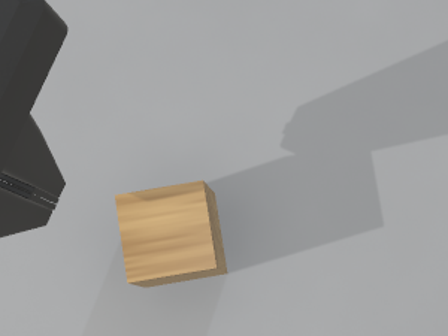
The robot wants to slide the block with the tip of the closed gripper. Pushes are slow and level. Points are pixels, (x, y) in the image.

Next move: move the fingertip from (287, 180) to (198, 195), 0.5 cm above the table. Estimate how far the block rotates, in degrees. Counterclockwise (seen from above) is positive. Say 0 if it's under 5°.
32

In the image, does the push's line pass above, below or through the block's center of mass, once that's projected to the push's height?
Above it

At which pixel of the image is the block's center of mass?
(173, 235)

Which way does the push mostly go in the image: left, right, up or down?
left
